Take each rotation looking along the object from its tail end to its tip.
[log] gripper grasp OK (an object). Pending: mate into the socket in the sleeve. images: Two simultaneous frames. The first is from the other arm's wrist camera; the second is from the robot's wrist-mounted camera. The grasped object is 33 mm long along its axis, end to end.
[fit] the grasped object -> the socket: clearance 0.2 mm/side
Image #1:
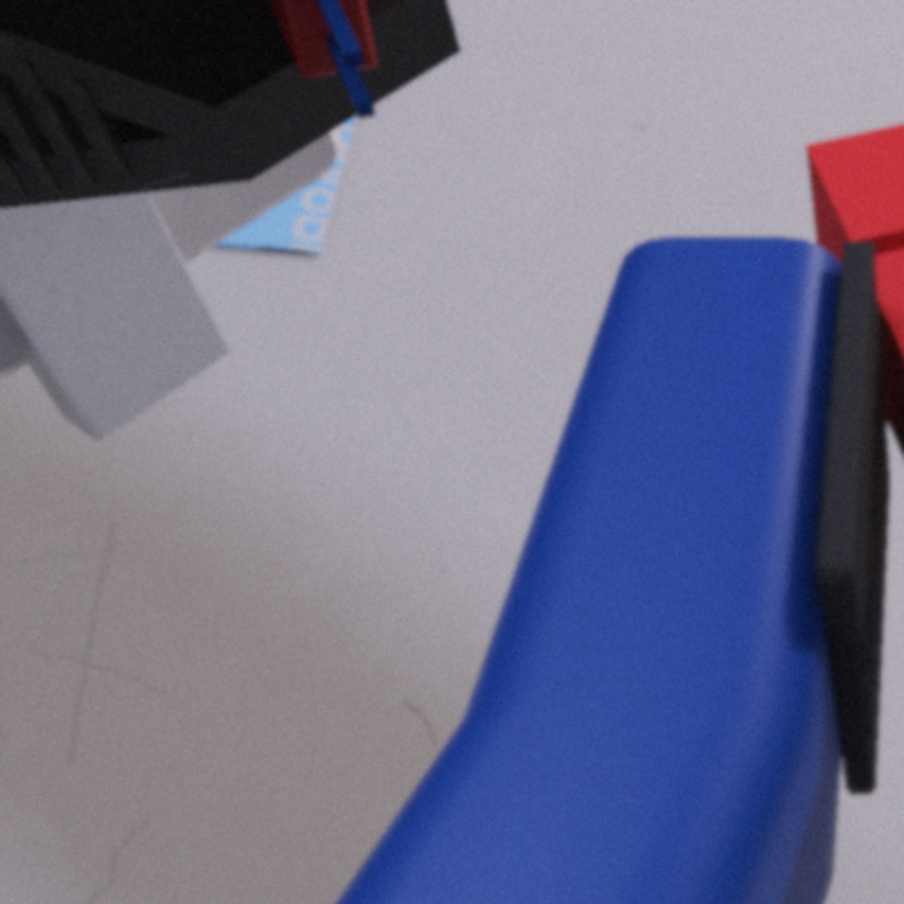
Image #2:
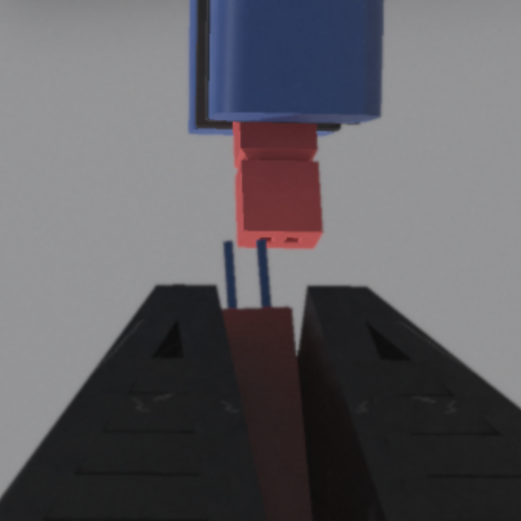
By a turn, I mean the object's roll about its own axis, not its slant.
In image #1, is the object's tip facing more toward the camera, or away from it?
toward
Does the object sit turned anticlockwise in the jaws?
yes
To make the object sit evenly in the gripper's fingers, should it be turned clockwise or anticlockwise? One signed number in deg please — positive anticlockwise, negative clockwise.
-6
